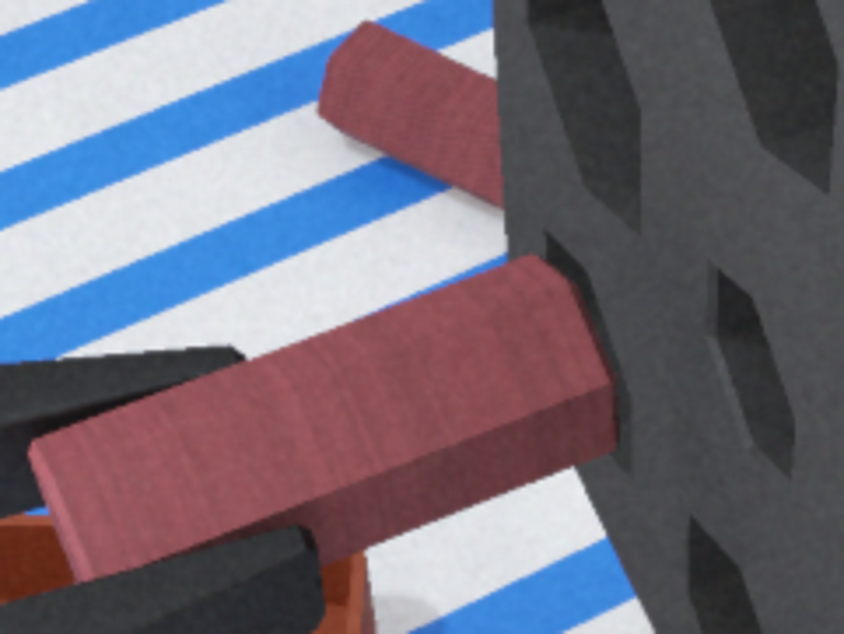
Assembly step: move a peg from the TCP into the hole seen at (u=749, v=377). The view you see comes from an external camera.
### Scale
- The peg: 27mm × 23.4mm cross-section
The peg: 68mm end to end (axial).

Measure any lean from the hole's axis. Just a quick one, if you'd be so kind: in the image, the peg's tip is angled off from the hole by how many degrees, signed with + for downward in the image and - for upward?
-3°
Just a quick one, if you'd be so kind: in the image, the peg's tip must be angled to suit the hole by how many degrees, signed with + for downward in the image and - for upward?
+3°
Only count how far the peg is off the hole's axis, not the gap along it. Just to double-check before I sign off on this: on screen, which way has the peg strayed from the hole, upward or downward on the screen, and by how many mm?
Upward, 10 mm
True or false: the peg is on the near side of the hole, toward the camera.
False
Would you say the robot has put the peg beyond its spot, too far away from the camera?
Yes
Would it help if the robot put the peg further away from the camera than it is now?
No
